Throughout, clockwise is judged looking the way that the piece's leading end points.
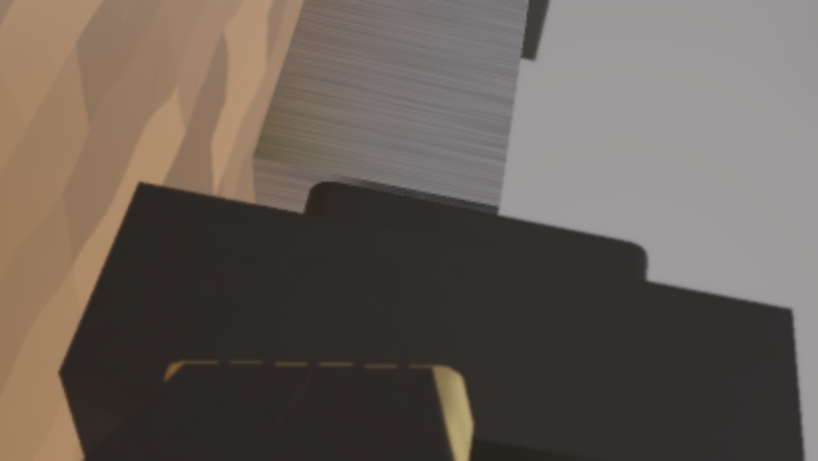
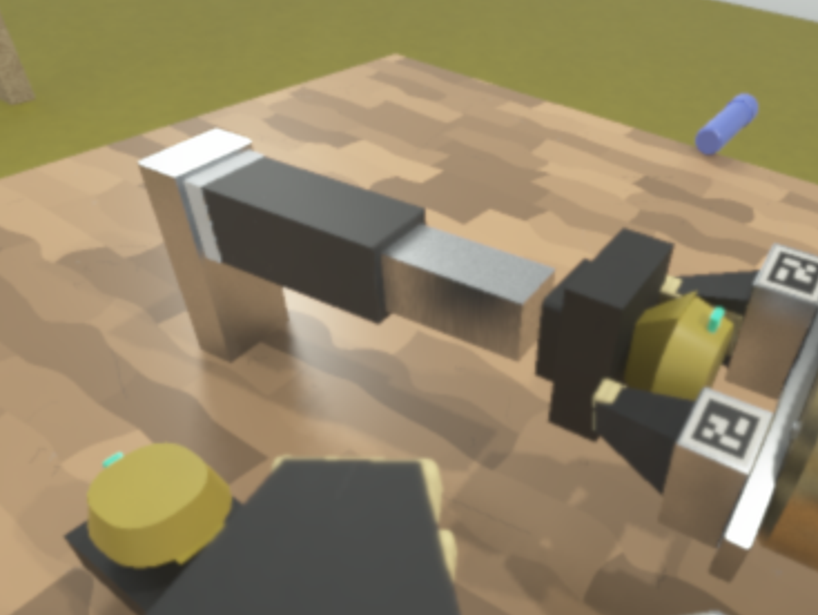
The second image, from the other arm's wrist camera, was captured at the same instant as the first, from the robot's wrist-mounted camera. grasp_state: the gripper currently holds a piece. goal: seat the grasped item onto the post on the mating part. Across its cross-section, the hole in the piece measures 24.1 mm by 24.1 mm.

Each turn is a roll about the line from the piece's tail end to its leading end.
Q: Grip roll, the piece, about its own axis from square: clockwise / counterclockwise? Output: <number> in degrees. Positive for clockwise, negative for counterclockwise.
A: +15
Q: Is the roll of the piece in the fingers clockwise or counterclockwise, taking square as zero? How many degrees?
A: Clockwise, 15°
